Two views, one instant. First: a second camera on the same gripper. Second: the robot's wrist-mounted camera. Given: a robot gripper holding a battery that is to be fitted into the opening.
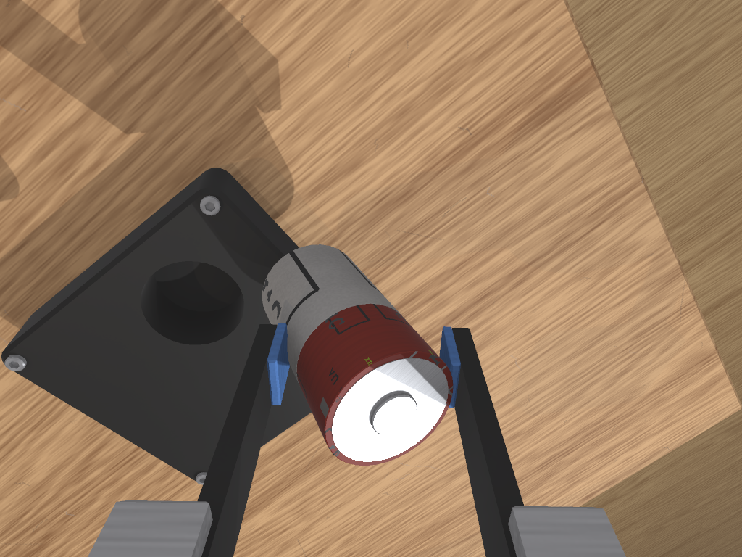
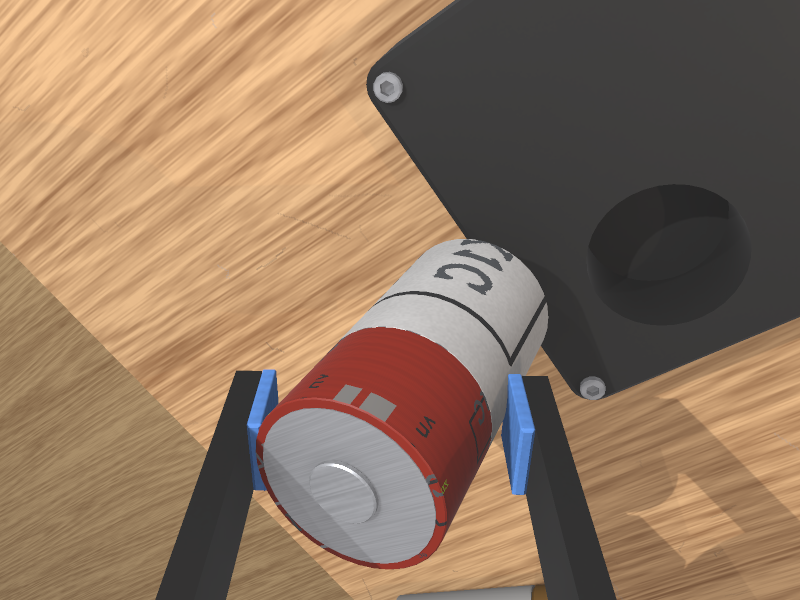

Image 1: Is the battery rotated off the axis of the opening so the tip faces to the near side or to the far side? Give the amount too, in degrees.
far side, 3°
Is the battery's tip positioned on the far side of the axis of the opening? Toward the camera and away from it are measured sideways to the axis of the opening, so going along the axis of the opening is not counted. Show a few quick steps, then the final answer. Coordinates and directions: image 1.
Image 1: tip at [311, 290], opening at [193, 305]
Image 2: tip at [474, 307], opening at [666, 258]
Let g be the gap along the axis, d the offset away from image 1's camera, and s the offset to the right in image 1
s ≈ 38.6 mm
In image 1 it looks -12.9 mm out along the axis: 0.54 g + 0.83 d - 0.17 s = -12.9
In image 2 it looks -2.0 mm out along the axis: 0.45 g - 0.73 d - 0.51 s = -2.0
Solving: g = 13.1 mm, d = -16.2 mm
So: no
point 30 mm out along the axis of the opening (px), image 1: [179, 358]
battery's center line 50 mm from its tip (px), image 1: [373, 382]
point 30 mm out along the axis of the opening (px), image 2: [689, 328]
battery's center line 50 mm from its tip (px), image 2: [376, 445]
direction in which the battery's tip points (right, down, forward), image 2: [0.41, -0.45, 0.79]
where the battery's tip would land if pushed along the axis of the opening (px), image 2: [479, 280]
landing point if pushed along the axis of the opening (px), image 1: [308, 271]
